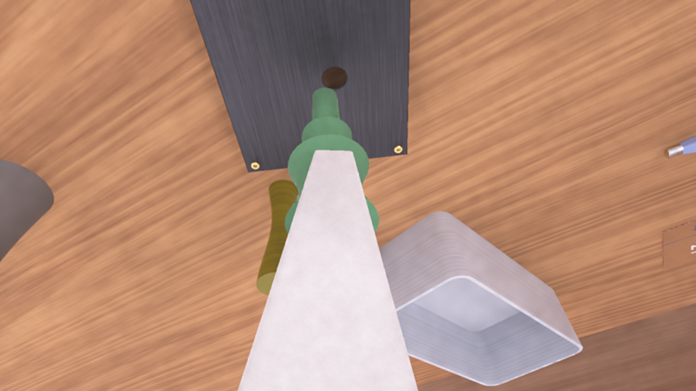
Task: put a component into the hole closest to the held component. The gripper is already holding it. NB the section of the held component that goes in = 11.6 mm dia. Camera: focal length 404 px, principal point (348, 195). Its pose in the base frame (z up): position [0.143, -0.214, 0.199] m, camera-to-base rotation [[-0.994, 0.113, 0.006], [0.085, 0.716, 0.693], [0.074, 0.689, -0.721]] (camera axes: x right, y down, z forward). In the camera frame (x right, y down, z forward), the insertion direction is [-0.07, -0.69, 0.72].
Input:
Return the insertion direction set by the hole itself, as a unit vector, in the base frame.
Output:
[0.00, 0.00, -1.00]
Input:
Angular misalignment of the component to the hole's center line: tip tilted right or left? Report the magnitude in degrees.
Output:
0.0°
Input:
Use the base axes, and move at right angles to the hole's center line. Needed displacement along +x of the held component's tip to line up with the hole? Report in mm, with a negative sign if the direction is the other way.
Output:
-5.4
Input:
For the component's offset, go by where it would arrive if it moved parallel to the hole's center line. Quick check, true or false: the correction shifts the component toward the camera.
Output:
False
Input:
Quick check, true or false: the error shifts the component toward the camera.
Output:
True
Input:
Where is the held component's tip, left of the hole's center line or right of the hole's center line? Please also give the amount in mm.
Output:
Left, 5.5 mm
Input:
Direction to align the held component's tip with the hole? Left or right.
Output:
Right
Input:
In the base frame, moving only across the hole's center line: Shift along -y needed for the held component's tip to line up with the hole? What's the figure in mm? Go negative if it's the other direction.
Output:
-1.7
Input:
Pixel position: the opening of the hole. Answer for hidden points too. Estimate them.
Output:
(334, 78)
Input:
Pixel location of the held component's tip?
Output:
(324, 98)
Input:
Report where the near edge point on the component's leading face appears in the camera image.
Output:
(323, 87)
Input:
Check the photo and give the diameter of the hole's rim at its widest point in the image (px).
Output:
24 px
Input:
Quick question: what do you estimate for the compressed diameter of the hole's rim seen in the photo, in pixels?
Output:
22 px
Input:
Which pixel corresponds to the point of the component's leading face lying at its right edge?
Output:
(336, 97)
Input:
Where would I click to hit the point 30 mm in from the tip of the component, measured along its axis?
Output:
(327, 137)
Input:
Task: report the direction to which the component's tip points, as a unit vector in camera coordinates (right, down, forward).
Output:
[-0.07, -0.69, 0.72]
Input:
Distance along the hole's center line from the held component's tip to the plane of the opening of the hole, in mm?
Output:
20.4 mm
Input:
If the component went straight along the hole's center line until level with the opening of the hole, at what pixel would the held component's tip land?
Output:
(323, 76)
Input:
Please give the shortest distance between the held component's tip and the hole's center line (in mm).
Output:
5.7 mm
